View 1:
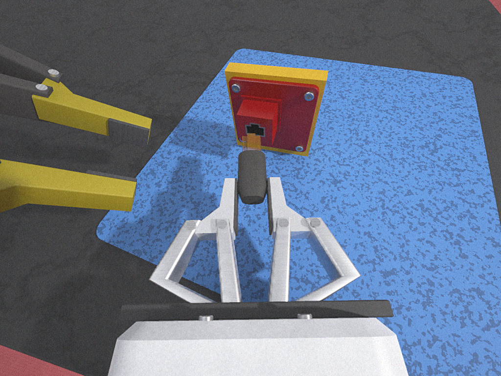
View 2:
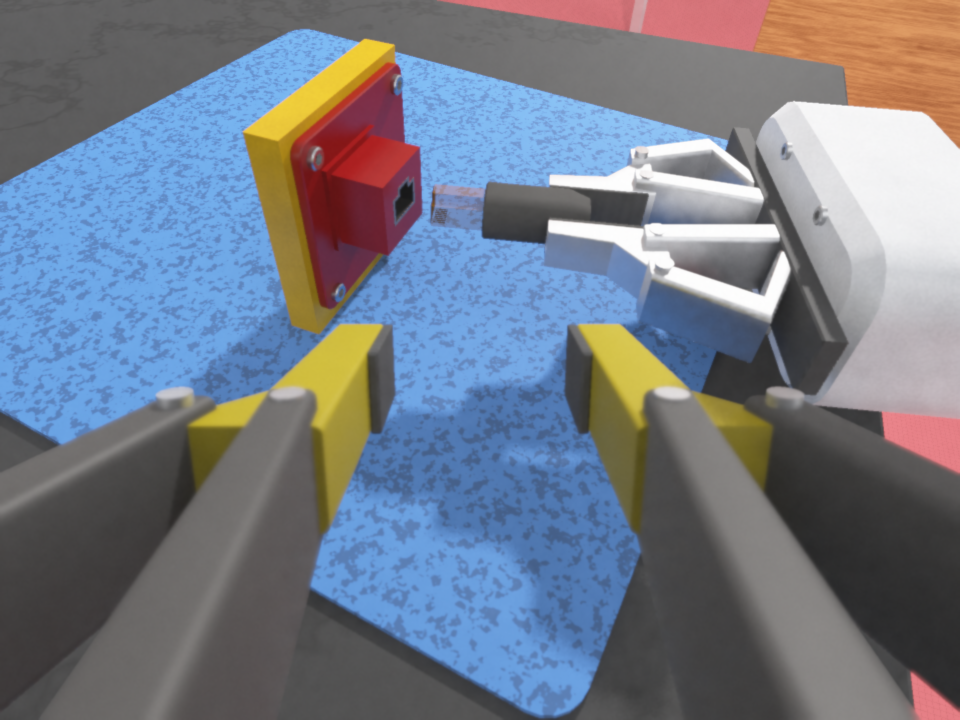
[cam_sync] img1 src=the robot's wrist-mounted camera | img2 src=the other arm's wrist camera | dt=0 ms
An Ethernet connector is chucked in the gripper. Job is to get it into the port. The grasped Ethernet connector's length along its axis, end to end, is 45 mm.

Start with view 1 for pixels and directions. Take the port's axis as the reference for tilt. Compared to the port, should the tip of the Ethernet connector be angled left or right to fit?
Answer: Right.
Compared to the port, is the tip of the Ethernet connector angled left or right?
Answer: Left.
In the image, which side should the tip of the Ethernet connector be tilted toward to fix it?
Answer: Right
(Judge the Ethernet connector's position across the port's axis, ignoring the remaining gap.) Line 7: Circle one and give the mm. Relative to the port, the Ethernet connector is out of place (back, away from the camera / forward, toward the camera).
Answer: Forward, toward the camera, 1.3 mm
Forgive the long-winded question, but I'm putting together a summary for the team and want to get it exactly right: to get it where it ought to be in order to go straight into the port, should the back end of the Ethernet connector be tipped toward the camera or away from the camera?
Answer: Away
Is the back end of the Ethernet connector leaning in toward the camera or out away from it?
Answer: toward
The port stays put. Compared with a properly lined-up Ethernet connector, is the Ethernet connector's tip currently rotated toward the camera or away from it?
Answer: The tip is rotated 5° away from the camera.
